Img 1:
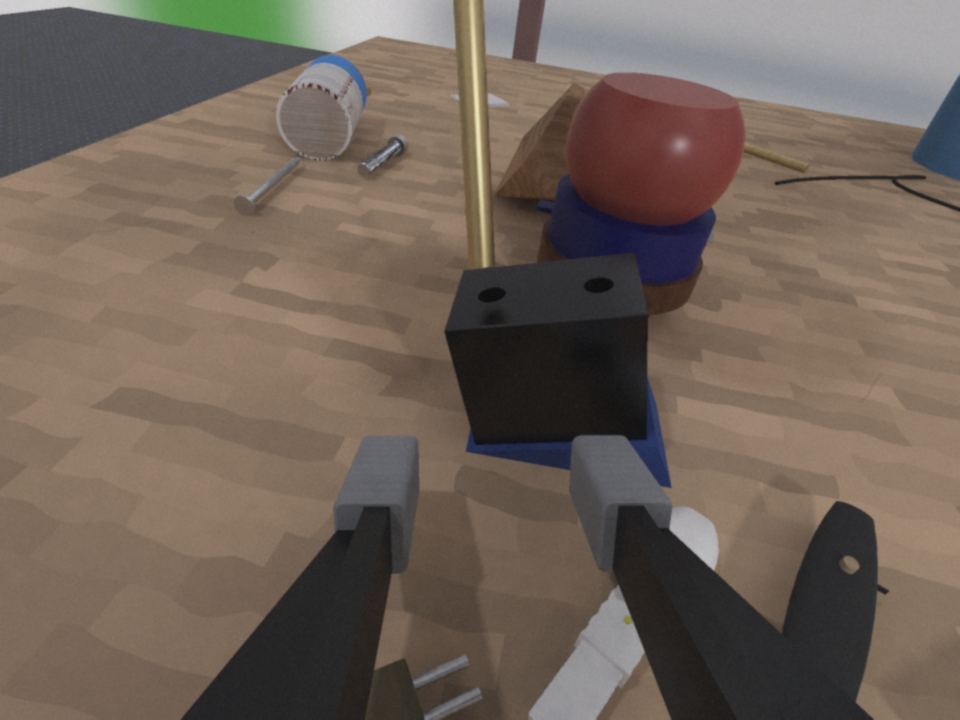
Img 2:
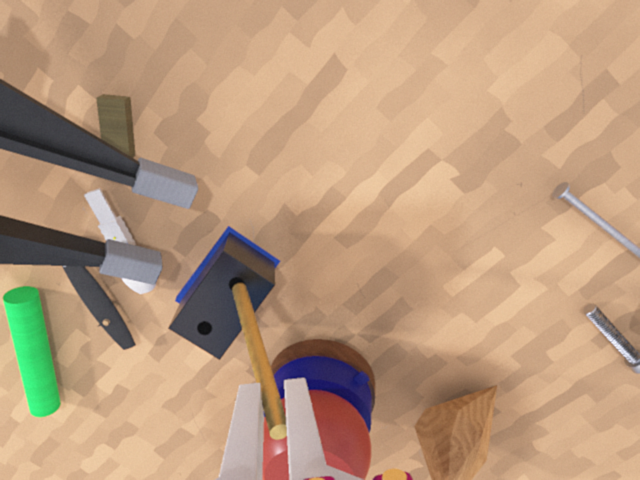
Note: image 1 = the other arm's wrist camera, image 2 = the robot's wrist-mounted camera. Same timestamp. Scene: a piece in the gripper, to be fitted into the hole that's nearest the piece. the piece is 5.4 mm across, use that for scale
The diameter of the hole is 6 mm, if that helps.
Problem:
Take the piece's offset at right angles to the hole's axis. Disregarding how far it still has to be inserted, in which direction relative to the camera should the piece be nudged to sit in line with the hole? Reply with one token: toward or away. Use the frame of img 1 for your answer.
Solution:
toward

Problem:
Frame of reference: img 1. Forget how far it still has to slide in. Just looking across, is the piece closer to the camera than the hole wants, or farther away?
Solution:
farther away

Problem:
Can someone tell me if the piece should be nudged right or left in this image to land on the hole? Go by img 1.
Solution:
It should be nudged right.

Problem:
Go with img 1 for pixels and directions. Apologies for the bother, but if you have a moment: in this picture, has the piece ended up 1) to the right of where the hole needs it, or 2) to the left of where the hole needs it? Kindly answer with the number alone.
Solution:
2

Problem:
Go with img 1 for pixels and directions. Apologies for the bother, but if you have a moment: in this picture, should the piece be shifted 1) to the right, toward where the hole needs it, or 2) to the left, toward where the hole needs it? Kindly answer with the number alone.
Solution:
1

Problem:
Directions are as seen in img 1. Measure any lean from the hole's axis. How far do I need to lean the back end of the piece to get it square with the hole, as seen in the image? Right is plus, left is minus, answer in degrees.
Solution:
-8°

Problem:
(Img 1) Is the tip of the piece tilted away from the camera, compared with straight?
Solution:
No
